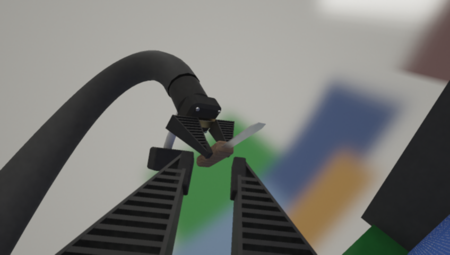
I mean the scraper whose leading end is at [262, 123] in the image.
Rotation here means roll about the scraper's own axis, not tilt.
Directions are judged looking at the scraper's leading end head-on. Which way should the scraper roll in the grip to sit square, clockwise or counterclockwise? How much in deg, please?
Counterclockwise, 12°
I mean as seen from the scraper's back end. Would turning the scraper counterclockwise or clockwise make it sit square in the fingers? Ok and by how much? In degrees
Clockwise, 12°
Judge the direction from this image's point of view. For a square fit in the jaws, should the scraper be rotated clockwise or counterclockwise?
Counterclockwise
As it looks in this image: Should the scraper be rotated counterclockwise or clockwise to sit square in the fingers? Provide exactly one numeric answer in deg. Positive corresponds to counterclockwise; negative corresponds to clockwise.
12
